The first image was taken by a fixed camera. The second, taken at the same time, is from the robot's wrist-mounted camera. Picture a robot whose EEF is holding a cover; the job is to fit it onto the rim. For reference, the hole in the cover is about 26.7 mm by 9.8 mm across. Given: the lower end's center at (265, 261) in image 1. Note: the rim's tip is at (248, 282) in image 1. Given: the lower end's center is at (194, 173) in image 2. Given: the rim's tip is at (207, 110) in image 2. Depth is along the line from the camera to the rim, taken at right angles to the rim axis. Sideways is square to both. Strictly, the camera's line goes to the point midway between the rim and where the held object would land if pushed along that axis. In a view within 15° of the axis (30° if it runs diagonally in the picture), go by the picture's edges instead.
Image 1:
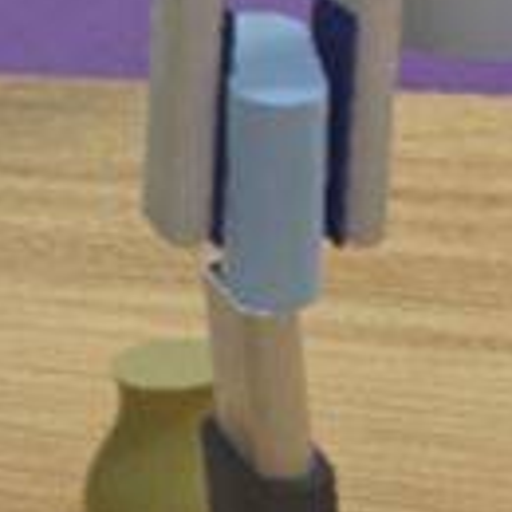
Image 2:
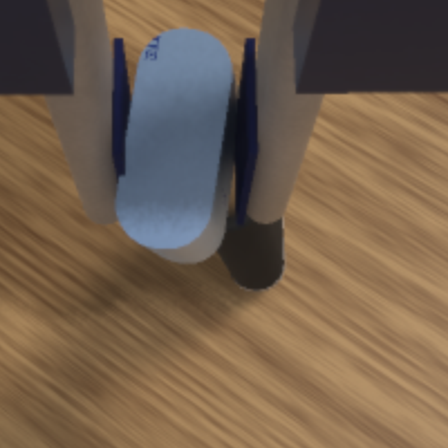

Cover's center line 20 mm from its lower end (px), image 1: (268, 131)
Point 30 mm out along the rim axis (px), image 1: (228, 84)
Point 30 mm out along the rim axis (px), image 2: (177, 36)
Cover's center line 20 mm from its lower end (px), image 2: (182, 152)
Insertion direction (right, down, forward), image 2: [0.15, 0.27, 0.95]
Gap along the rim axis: 8 mm
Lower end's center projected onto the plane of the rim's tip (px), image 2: (201, 188)
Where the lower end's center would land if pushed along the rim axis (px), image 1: (270, 317)

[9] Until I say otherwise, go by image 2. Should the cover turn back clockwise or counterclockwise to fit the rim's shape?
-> counterclockwise

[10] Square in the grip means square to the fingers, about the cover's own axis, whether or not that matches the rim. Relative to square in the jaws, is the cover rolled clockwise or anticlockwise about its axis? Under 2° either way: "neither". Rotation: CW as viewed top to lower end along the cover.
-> Clockwise

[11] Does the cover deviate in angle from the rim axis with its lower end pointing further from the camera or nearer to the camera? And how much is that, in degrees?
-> 10° further

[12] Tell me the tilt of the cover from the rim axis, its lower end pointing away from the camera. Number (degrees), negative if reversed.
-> 10

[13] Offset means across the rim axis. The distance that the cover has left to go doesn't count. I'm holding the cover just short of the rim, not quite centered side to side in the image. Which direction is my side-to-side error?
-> Leftward.

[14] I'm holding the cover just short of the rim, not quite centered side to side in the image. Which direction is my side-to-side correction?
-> Rightward.

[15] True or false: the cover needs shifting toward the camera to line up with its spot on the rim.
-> False

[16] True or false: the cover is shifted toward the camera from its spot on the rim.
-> True

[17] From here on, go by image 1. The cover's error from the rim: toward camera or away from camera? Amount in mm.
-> Toward camera, 14 mm.

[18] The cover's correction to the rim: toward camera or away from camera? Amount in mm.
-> Away from camera, 14 mm.
